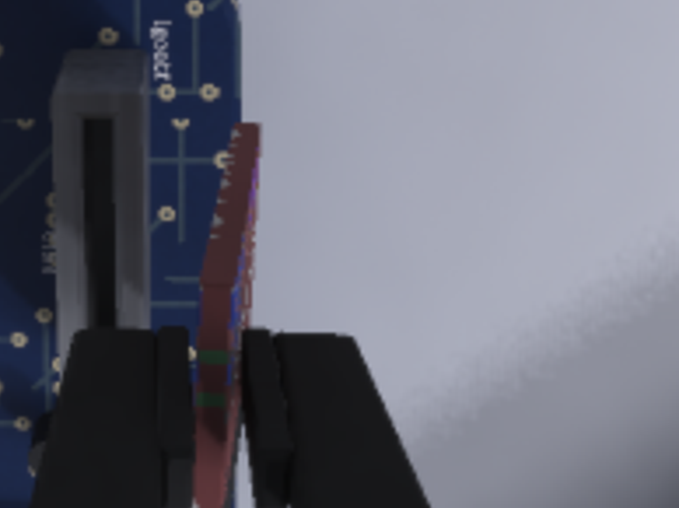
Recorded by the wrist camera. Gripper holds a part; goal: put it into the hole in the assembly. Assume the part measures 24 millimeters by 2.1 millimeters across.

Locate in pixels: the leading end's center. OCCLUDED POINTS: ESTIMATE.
[240, 267]
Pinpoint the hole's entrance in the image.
[99, 261]
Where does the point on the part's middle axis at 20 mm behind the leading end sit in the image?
[222, 379]
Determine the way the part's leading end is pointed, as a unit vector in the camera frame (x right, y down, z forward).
[0.13, -0.29, 0.95]
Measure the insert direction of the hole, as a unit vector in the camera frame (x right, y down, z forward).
[0.04, -0.28, 0.96]
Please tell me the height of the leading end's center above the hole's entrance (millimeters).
6
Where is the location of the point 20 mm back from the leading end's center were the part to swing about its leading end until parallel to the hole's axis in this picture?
[246, 379]
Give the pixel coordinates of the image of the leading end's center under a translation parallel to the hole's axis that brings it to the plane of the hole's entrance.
[238, 240]
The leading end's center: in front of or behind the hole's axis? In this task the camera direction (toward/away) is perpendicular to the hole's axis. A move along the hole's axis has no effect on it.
in front
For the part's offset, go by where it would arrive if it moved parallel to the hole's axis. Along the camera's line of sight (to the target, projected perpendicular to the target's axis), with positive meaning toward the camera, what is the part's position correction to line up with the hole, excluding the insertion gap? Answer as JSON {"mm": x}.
{"mm": -3}
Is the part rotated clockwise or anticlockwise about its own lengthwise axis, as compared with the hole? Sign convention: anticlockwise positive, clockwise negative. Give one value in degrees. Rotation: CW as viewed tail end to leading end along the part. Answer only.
-2
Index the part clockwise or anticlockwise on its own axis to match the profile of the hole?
anticlockwise
